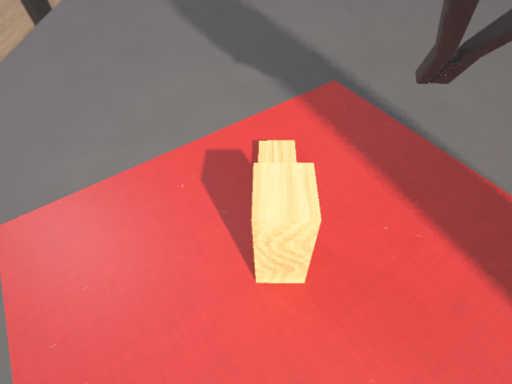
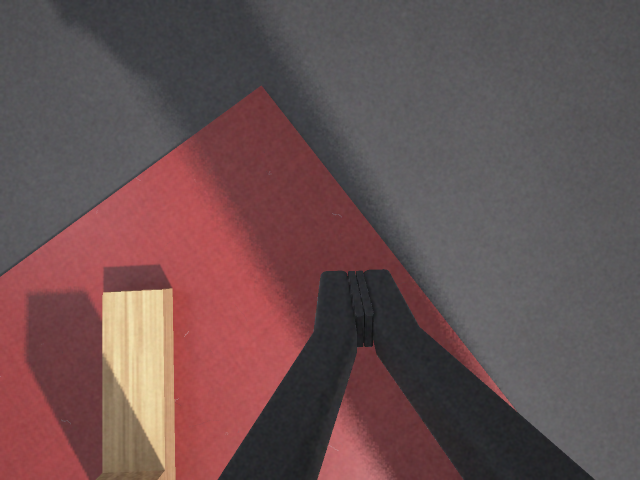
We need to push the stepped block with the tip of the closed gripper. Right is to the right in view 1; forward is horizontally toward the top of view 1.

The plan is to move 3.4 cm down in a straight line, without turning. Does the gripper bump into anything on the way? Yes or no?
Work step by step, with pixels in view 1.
Path of the gripper's tip: (432, 76) to (412, 117)
Height above the table: 6.5 cm to 3.2 cm
Nothing is in the way.
Answer: No
